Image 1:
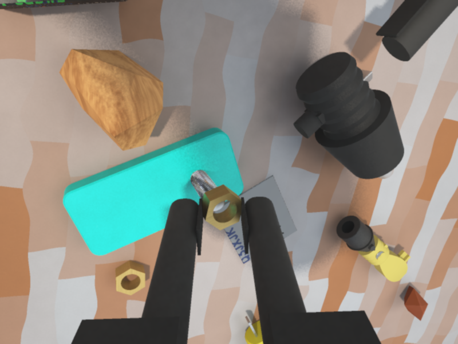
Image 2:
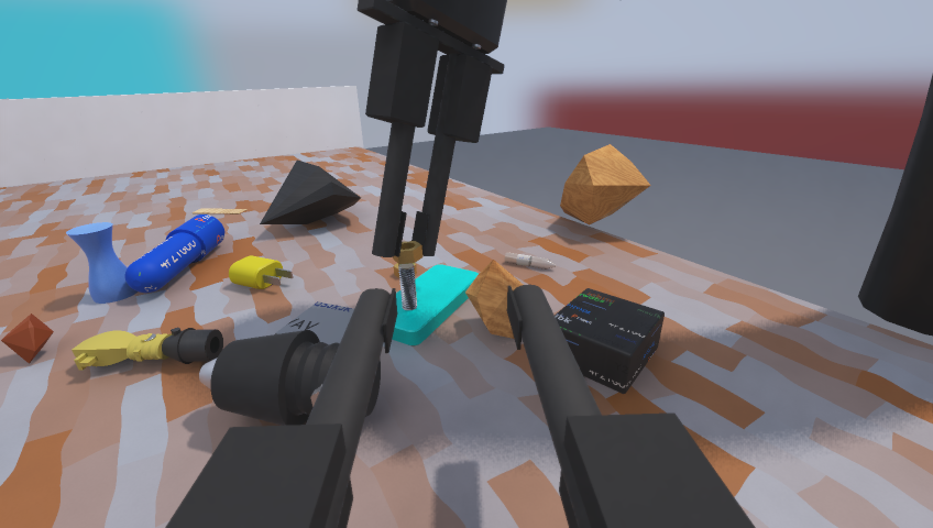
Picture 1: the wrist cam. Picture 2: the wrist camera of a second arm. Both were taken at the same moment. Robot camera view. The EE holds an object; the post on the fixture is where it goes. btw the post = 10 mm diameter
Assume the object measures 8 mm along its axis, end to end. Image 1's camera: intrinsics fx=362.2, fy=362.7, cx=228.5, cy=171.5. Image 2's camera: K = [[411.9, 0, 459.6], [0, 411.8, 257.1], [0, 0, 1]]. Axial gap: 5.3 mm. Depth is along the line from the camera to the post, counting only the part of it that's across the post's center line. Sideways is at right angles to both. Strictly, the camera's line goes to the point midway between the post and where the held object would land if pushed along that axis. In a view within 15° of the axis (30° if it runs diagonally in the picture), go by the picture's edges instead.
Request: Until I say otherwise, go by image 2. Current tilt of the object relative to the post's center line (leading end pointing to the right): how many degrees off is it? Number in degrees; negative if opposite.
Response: 3

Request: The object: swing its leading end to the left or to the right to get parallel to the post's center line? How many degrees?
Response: Left, 3°

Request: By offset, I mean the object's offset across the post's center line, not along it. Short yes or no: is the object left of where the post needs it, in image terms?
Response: No

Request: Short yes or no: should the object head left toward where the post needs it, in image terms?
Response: Yes

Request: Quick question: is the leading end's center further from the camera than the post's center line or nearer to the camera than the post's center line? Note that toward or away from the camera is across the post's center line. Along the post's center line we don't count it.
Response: Nearer

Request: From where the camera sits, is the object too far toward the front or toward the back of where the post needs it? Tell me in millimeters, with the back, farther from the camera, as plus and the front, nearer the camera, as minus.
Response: -1.8 mm
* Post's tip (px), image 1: (215, 202)
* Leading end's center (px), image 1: (218, 202)
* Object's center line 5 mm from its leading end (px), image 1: (222, 207)
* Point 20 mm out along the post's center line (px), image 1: (229, 222)
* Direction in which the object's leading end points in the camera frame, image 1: [-0.35, -0.39, 0.85]
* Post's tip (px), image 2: (406, 265)
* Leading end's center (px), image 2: (408, 258)
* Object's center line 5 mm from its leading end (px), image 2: (407, 251)
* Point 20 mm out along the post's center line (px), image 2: (403, 235)
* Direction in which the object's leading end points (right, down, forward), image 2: [0.07, 0.92, 0.39]
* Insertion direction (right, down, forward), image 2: [0.03, 0.91, 0.41]
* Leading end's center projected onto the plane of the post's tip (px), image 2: (408, 266)
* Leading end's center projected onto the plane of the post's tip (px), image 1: (215, 197)
